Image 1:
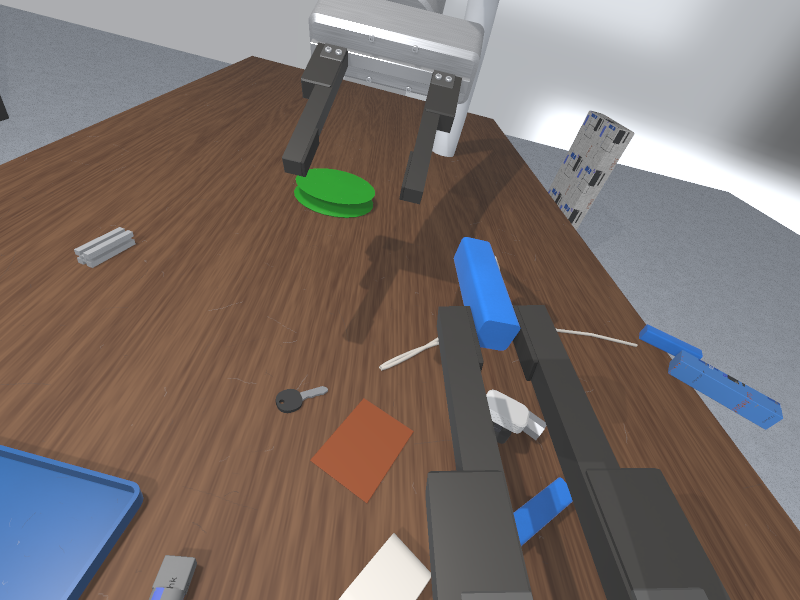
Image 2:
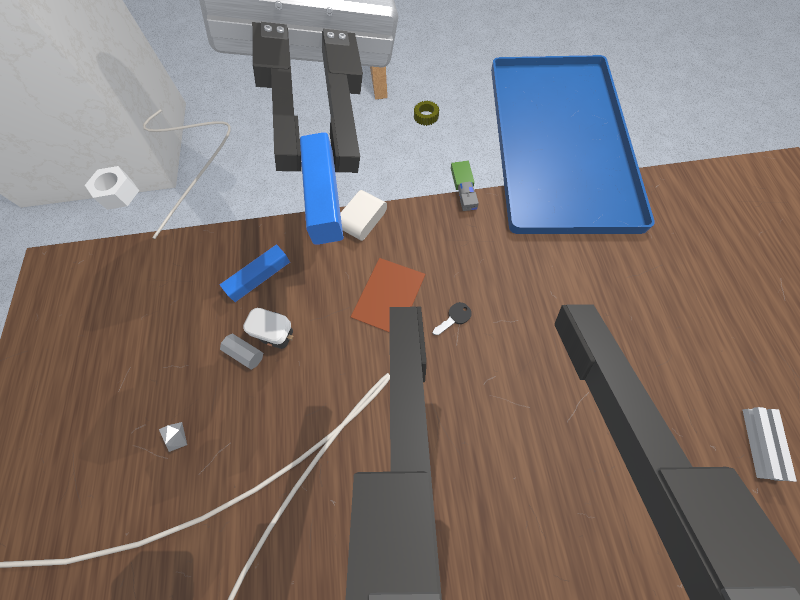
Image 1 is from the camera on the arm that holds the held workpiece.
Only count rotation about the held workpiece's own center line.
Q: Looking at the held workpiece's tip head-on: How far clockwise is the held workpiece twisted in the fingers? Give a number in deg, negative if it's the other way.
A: -15

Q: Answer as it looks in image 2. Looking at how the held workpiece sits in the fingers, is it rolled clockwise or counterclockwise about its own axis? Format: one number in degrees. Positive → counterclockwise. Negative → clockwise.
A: 15

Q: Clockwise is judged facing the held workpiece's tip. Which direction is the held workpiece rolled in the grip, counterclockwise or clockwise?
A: counterclockwise
